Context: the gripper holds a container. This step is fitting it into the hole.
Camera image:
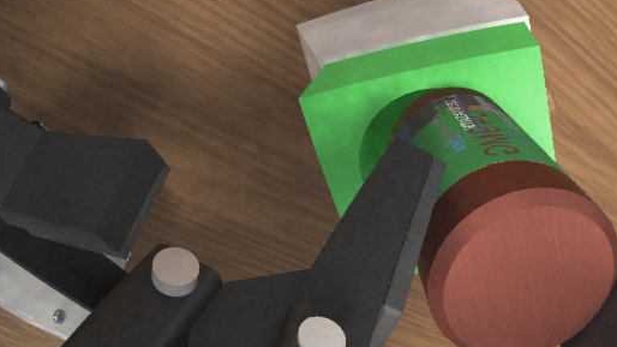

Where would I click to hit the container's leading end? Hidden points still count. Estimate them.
x=449, y=146
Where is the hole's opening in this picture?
x=436, y=162
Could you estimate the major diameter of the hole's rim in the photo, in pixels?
155 px
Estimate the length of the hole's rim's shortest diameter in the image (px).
140 px
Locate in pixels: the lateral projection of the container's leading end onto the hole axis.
x=435, y=172
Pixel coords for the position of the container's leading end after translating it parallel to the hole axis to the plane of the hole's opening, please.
x=449, y=137
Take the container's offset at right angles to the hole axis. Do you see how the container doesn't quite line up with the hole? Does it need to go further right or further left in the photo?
It needs to go further left.
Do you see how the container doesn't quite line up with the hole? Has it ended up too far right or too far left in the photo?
It's ended up too far right.
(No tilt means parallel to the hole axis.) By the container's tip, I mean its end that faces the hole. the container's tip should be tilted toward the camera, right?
yes
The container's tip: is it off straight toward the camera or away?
Away, by 4.1°.
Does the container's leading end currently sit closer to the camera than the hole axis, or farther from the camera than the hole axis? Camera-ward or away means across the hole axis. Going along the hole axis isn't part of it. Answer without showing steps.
Closer
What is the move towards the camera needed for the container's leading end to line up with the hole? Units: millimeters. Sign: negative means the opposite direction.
-7.3
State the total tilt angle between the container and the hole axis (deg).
11.7°
